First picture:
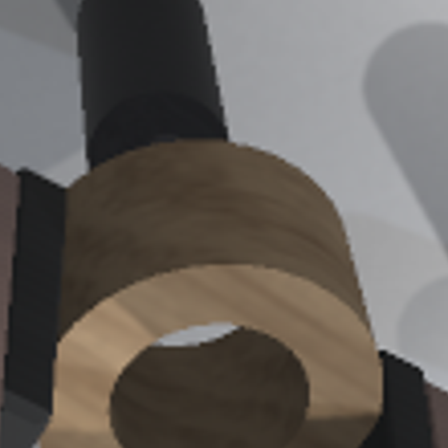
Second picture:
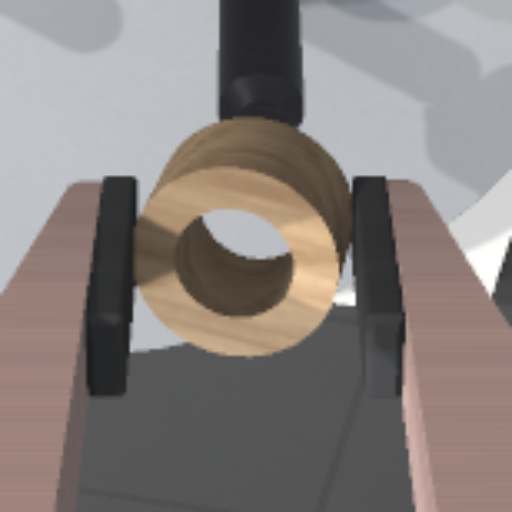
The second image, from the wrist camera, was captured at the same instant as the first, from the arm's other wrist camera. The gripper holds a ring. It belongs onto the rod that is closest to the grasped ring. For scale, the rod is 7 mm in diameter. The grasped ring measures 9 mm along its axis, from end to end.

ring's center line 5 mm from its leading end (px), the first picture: x=197, y=343
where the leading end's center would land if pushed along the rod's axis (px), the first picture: x=169, y=175
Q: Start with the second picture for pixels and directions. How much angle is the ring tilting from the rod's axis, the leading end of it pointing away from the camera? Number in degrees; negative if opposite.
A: +11.0
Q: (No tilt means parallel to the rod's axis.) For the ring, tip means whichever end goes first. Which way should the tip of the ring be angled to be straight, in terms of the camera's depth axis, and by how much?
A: Toward the camera, 11.0°
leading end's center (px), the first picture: x=183, y=271
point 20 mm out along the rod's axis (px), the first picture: x=186, y=353
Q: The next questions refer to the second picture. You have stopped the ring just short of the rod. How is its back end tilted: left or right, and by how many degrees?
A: Left, 10.3°
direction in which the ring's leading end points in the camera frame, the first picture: [-0.12, -0.55, 0.83]
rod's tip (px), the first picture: x=161, y=171
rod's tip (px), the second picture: x=261, y=120
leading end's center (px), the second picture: x=256, y=207
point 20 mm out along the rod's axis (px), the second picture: x=263, y=284
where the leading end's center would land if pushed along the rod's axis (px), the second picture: x=255, y=121
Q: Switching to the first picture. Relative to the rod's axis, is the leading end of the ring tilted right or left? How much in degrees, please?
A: left, 1.8 degrees
